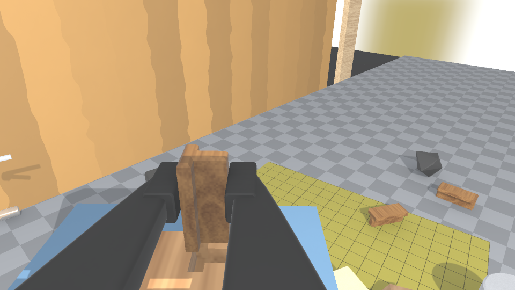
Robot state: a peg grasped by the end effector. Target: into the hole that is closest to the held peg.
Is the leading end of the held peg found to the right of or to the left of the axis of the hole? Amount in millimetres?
left, 0.4 mm

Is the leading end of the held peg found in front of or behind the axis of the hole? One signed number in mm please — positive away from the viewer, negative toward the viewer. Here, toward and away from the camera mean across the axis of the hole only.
-0.7

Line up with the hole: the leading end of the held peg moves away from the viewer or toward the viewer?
away
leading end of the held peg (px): (210, 239)
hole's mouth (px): (212, 255)
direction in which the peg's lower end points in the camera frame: [-0.02, 0.89, 0.46]
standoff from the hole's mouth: 8.3 mm
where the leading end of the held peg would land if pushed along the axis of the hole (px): (211, 257)
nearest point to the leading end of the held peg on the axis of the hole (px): (211, 237)
